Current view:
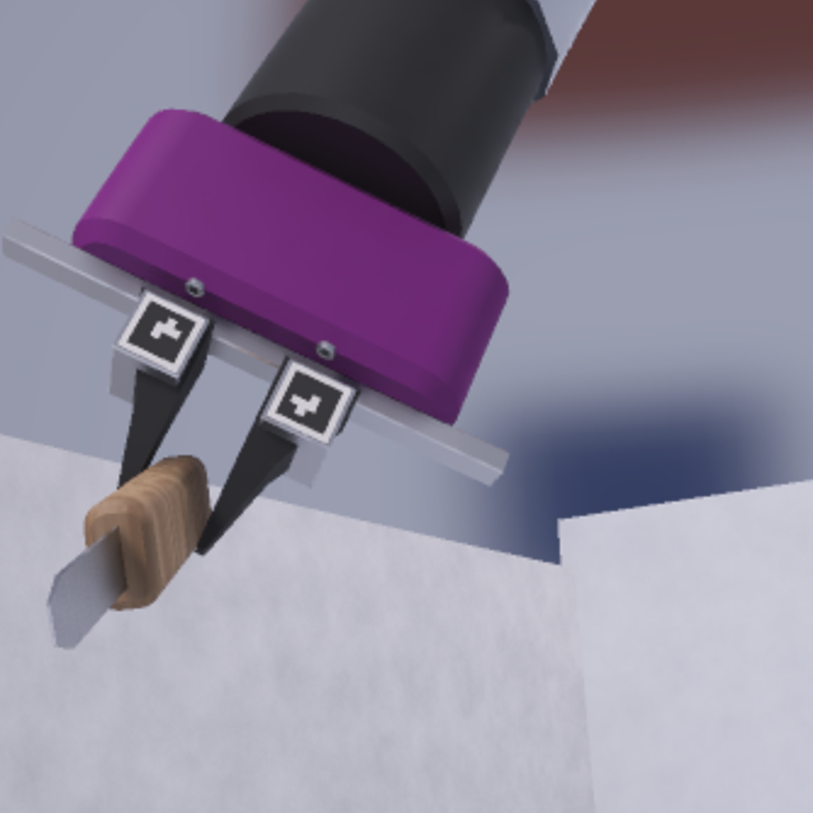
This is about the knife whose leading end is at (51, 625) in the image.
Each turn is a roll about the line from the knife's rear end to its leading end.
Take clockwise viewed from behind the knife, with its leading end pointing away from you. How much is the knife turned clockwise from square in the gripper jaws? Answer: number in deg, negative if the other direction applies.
31
